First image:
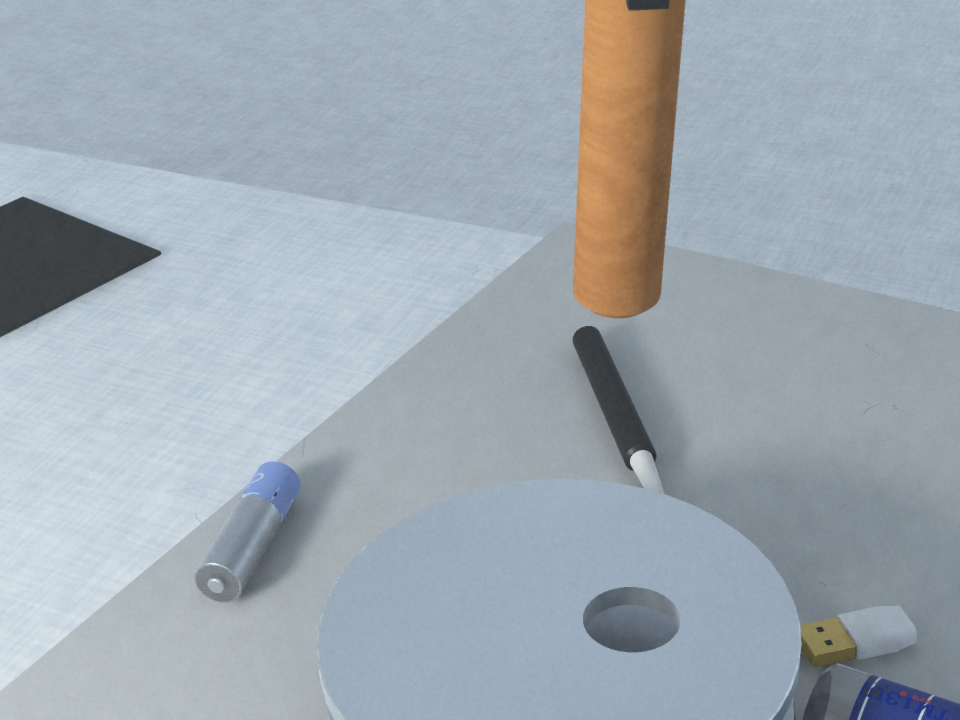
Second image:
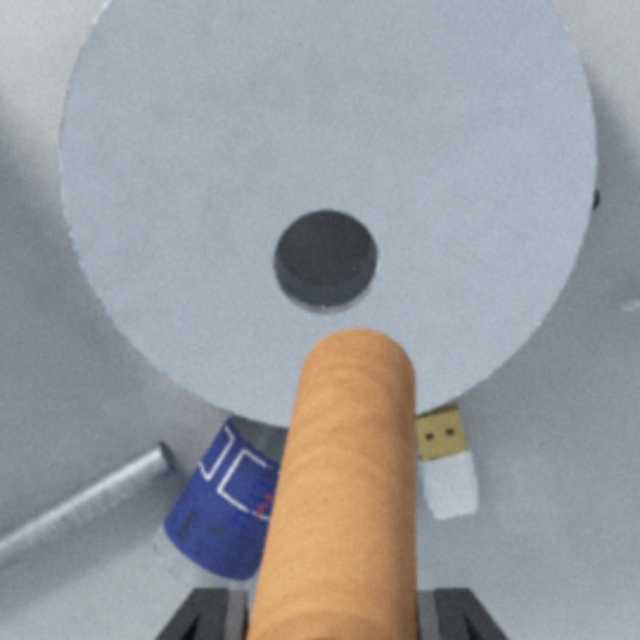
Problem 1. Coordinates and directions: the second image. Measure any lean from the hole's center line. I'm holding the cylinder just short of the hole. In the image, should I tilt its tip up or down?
Down

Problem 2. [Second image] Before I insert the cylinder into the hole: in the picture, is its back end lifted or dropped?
Dropped

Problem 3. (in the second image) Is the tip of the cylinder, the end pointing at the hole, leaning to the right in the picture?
Yes

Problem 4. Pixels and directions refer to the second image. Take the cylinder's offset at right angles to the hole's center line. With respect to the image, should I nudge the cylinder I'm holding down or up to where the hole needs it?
down

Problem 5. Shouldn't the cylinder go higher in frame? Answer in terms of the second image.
No

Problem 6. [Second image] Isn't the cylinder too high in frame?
Yes

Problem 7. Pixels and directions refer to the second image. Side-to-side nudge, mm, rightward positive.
-3.2 mm

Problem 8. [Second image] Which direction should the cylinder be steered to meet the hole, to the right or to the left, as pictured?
It should be steered to the left.

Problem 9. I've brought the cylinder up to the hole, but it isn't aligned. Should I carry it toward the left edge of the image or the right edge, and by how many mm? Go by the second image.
The left edge, 3.2 mm
